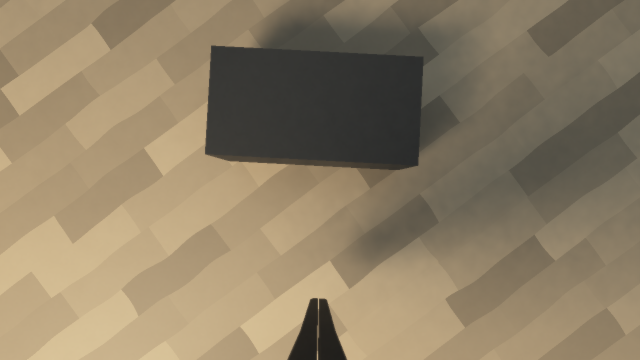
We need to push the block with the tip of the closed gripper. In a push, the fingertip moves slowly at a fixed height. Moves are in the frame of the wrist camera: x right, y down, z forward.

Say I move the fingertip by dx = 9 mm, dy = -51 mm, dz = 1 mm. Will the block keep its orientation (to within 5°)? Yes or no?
No

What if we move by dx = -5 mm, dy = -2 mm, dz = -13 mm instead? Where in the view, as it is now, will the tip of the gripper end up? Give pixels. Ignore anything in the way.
(299, 313)

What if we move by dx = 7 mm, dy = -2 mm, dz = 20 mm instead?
(339, 282)

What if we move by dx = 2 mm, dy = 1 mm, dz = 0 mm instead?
(326, 308)

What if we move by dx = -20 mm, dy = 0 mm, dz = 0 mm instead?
(249, 305)
